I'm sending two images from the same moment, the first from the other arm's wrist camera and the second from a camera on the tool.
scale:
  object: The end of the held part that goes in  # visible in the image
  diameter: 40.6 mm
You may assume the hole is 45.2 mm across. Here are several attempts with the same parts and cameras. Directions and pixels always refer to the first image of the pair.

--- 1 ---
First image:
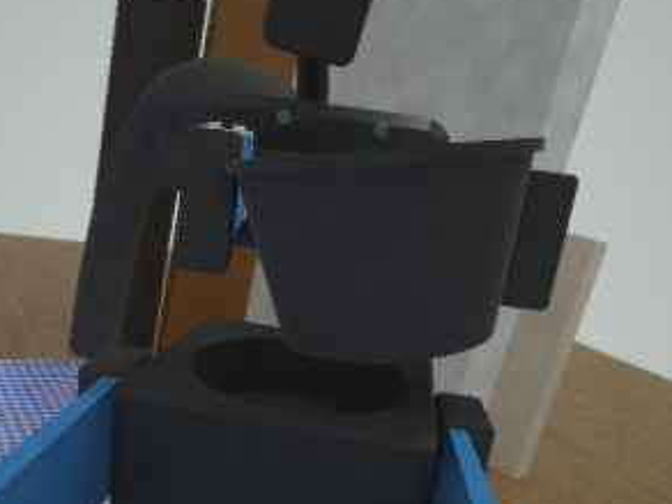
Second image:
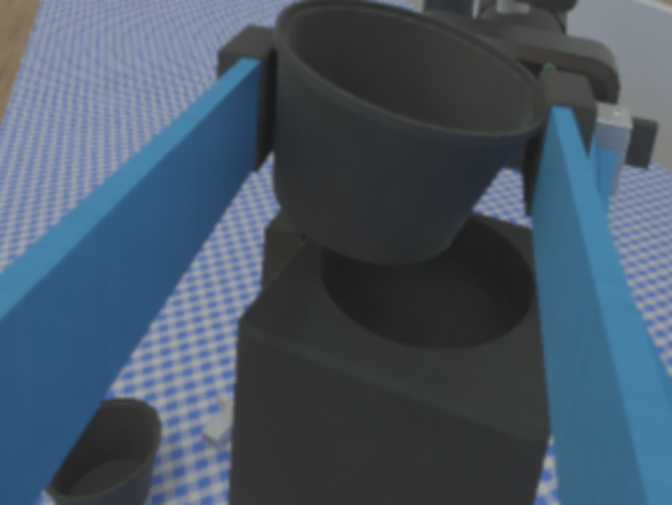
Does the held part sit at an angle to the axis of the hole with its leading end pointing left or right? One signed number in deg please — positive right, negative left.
11
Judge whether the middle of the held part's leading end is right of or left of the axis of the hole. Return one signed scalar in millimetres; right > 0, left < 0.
15.6
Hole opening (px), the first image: (300, 370)

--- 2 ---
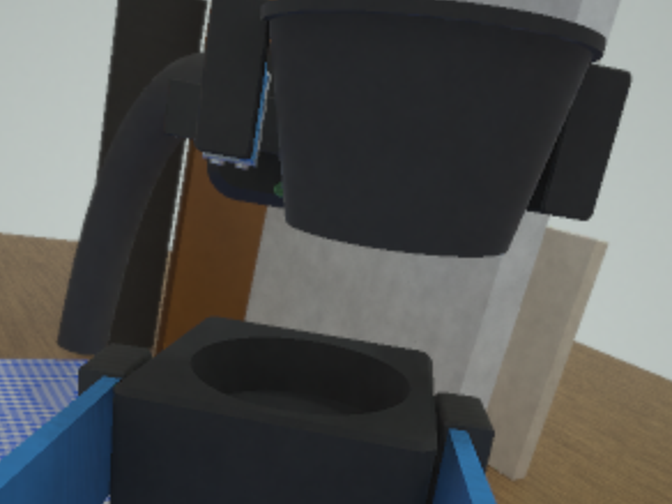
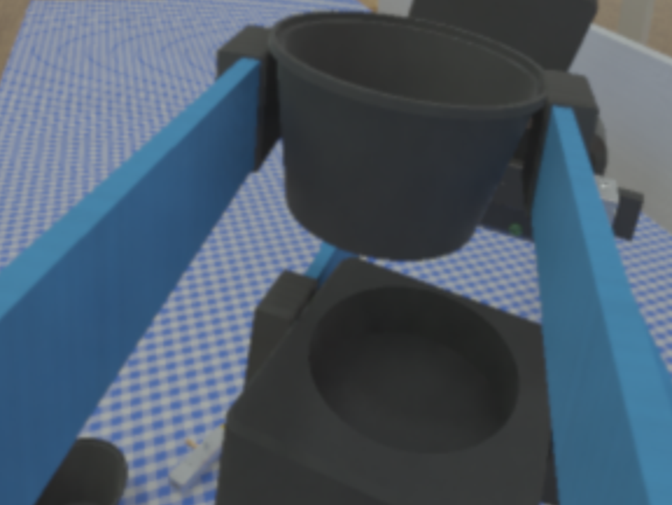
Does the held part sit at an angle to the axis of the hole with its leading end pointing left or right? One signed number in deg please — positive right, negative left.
0
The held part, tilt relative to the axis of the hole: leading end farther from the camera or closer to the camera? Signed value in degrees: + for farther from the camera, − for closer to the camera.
2
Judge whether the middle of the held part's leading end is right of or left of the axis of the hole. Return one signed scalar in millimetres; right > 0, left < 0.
14.0
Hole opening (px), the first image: (300, 370)

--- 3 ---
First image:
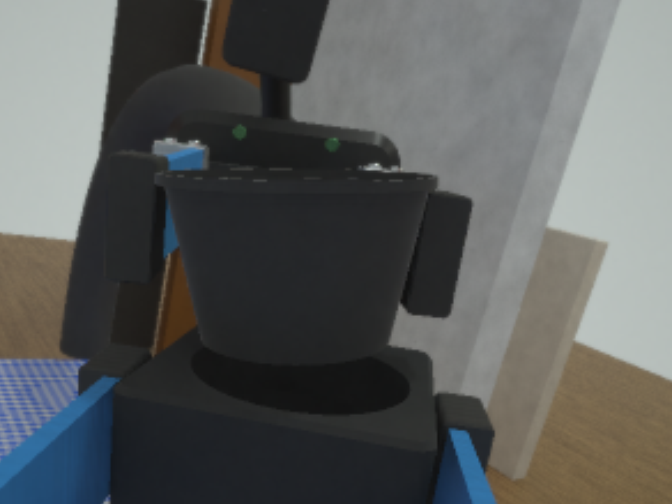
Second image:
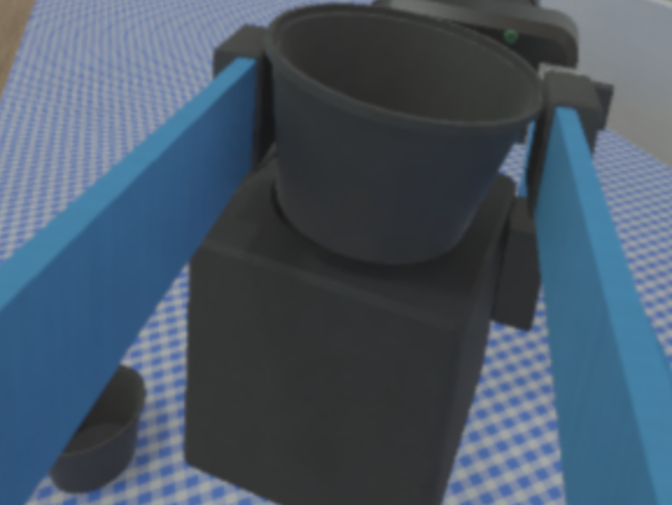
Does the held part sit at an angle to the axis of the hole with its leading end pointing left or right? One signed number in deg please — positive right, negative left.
6
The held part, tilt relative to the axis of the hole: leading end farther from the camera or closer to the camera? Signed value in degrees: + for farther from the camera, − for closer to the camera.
0
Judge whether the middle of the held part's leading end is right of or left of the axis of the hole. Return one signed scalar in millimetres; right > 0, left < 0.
-2.2
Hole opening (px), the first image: (300, 370)

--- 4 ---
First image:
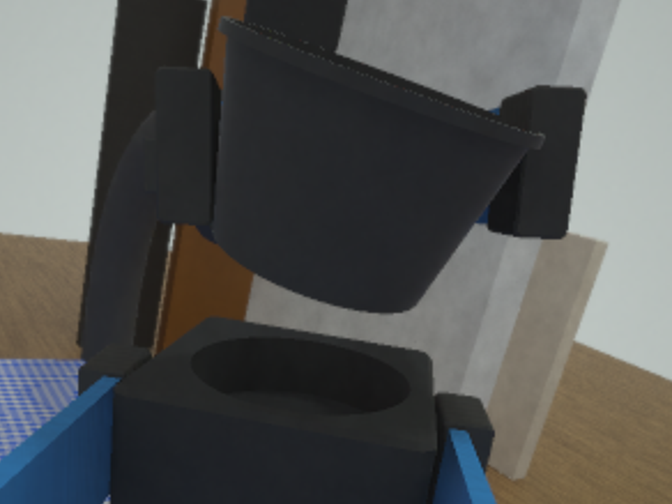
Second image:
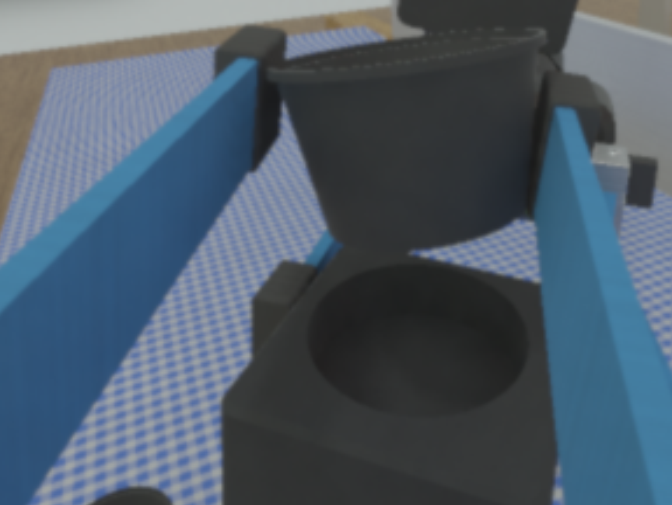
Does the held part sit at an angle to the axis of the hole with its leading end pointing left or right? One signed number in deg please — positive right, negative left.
-12
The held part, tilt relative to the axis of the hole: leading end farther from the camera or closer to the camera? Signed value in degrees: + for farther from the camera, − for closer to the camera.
8
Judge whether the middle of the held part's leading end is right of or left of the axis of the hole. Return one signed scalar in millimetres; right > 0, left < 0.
0.3
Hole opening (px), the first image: (300, 370)

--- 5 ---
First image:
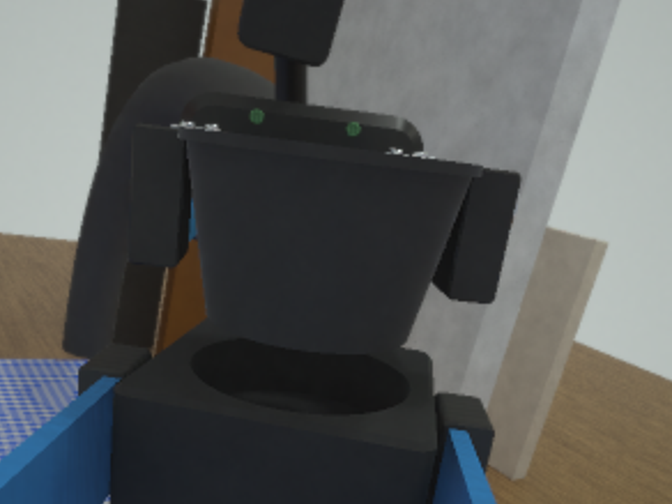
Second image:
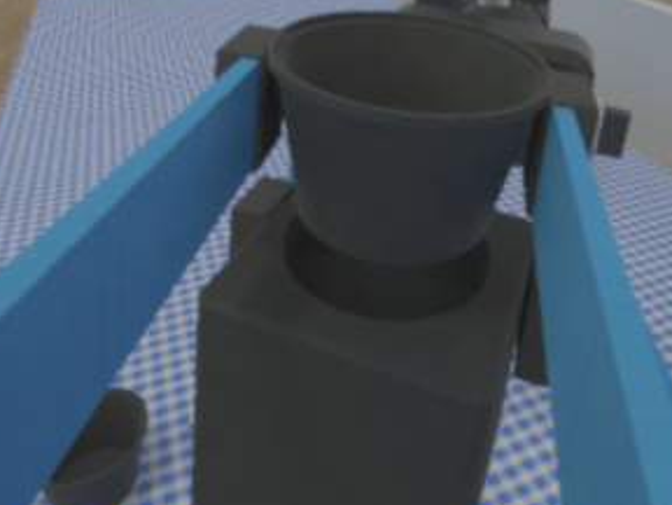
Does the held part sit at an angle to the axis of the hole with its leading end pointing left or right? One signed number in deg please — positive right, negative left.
0
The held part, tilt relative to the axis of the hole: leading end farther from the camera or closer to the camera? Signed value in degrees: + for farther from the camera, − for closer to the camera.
0
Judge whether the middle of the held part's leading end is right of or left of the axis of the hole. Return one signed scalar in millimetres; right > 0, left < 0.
0.0
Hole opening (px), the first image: (300, 370)
